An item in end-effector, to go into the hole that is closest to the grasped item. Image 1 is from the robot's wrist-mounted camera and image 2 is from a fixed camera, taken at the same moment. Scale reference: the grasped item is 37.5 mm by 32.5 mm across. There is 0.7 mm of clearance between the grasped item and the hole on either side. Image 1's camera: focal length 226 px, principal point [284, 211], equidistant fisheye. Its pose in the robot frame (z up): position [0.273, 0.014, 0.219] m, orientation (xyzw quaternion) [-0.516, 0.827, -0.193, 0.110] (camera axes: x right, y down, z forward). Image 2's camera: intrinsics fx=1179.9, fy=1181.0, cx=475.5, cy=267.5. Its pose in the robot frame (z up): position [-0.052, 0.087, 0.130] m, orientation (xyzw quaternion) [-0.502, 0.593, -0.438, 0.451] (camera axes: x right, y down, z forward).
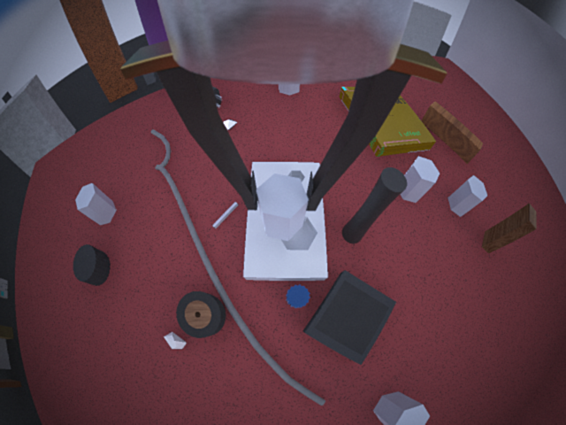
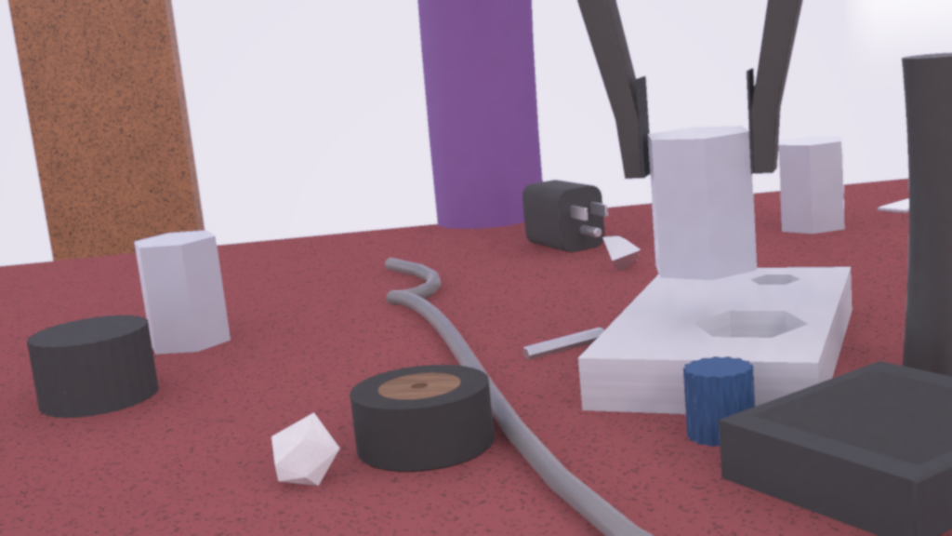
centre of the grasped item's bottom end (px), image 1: [281, 221]
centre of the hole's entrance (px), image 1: [297, 232]
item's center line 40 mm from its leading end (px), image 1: [281, 199]
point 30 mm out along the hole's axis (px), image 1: [299, 220]
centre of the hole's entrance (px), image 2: [750, 323]
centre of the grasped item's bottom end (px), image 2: [705, 268]
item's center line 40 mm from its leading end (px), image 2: [698, 153]
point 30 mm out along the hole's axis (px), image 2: [745, 238]
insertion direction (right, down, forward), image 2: [0.10, 0.97, 0.21]
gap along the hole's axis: 18.9 mm
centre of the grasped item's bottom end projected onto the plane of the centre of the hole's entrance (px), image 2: [708, 320]
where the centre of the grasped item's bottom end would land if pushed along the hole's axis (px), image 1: [281, 229]

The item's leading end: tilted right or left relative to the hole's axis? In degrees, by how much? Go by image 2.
0°

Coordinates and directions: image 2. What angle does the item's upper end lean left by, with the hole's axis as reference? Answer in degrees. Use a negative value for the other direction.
0

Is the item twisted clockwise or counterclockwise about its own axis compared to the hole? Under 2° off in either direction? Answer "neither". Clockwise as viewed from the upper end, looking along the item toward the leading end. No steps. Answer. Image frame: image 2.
clockwise

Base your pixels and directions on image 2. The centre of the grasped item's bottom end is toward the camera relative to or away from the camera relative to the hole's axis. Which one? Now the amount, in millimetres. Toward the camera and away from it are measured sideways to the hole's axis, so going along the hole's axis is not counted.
away, 6.0 mm

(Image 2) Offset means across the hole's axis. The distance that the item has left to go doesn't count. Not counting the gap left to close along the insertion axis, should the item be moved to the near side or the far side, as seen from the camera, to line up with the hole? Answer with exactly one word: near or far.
near
